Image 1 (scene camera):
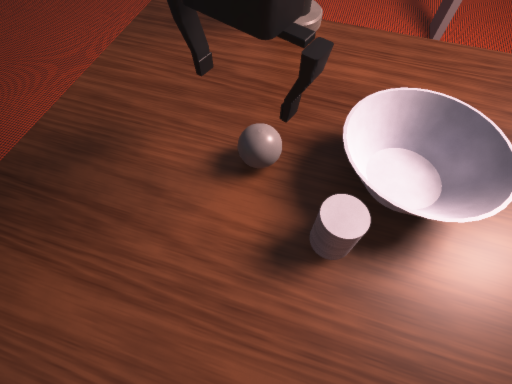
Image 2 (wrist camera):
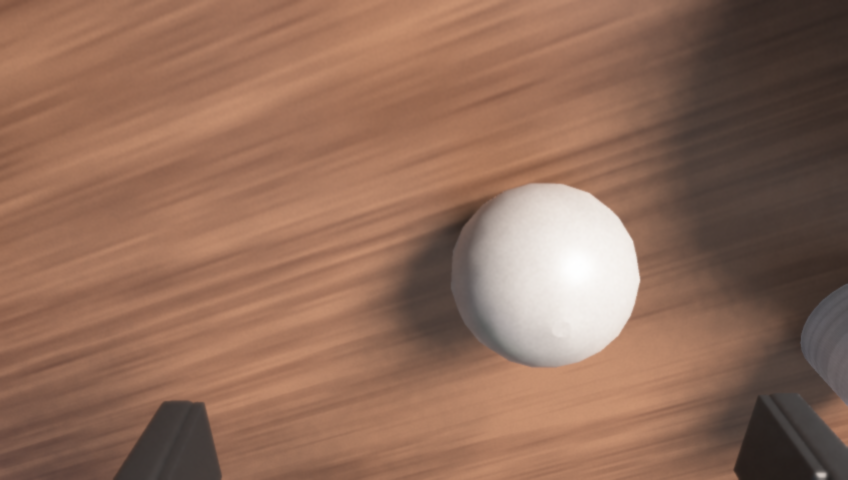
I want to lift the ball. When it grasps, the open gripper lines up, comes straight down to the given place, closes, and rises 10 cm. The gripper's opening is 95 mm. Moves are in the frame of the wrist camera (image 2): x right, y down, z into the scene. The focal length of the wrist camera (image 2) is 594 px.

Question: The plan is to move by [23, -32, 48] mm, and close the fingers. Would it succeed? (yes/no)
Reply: yes

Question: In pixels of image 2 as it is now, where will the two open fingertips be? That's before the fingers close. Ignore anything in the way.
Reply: [367, 254] and [732, 250]

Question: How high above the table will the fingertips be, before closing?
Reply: 29 mm

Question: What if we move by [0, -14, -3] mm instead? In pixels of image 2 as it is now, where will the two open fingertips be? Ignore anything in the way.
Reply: [209, 366] and [751, 359]

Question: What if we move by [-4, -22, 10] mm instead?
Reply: [210, 312] and [696, 306]

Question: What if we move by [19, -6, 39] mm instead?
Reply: [349, 360] and [735, 355]

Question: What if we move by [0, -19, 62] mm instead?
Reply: [291, 300] and [626, 296]
